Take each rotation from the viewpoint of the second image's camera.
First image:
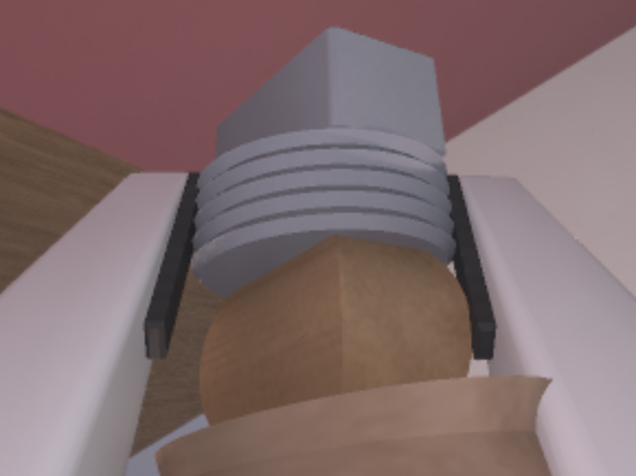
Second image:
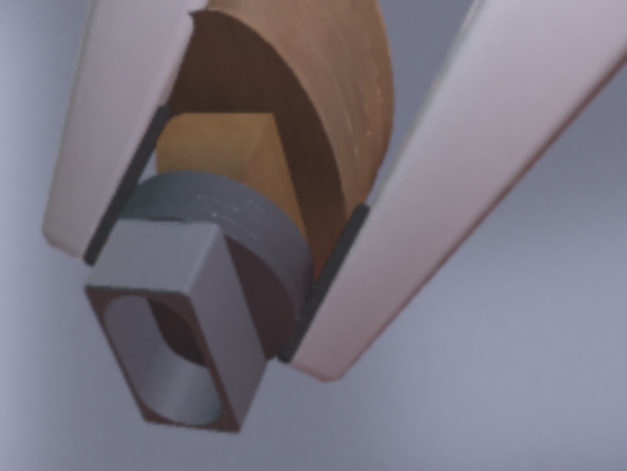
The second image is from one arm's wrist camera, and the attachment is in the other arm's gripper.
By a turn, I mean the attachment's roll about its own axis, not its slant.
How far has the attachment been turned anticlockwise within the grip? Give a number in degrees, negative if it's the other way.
31.8
